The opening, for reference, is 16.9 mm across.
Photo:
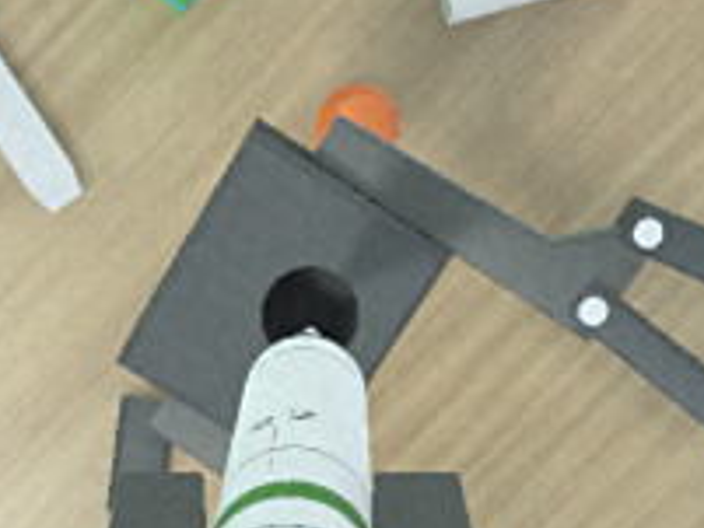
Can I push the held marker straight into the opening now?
Yes. It's lined up and straight, so slide it straight in.

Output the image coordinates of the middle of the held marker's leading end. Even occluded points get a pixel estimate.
(310, 333)

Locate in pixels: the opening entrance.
(309, 316)

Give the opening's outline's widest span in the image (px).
99

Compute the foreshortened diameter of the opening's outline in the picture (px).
98

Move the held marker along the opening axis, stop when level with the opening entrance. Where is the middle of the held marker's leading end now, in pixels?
(309, 314)

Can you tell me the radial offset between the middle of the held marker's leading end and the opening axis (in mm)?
0.2
